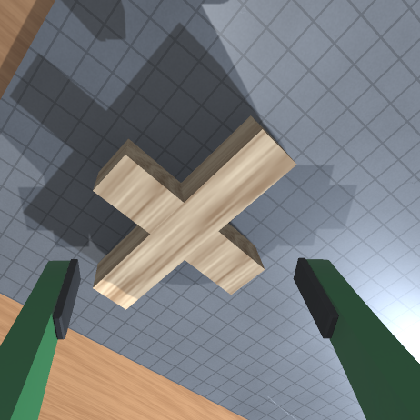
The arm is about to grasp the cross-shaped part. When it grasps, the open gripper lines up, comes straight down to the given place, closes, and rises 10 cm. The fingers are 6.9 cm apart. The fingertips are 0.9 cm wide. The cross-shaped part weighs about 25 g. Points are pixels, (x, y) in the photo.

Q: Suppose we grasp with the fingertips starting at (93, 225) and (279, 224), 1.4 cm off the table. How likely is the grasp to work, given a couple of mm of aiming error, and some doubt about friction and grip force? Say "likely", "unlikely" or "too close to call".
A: too close to call
